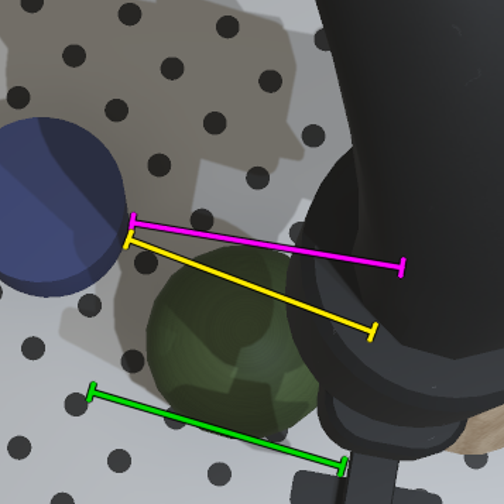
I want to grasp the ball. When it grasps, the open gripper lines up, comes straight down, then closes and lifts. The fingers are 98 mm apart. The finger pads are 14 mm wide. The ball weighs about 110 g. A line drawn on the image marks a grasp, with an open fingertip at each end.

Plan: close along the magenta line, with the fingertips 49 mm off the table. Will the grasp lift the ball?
No.
